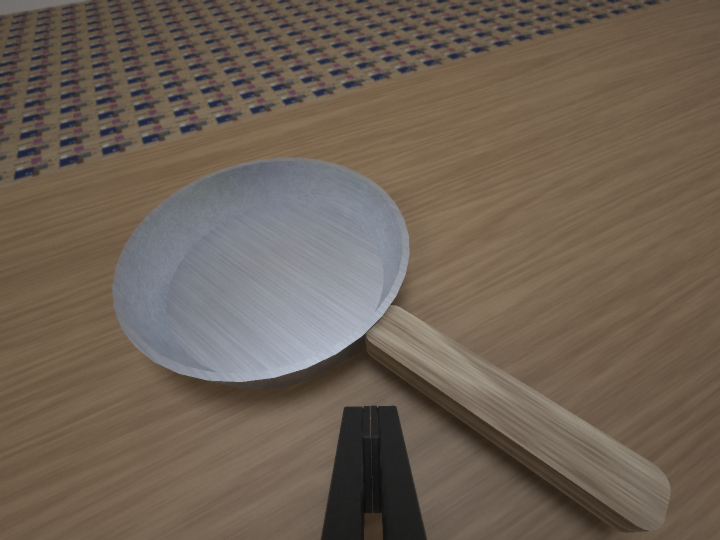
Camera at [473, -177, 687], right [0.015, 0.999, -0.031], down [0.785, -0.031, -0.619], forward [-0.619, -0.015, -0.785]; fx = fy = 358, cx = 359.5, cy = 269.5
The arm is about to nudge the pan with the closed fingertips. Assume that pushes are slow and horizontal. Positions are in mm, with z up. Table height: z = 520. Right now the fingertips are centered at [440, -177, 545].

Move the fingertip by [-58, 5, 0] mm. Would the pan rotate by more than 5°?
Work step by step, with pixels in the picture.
The push goes from [370, 436] to [377, 304].
In the picture, it goes mostly up.
The center of mass is at [286, 276]. Projected to the push's height, it's at [281, 259].
The push's line passes right of the center of mass.
Pushing up, right of the center of mass, turns it counterclockwise.
Answer: Yes.

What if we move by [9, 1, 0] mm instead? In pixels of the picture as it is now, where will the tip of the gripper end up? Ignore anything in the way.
[373, 464]

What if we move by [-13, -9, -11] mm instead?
[347, 411]

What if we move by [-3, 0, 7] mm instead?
[370, 422]

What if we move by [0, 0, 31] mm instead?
[370, 410]

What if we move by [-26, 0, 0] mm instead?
[368, 368]
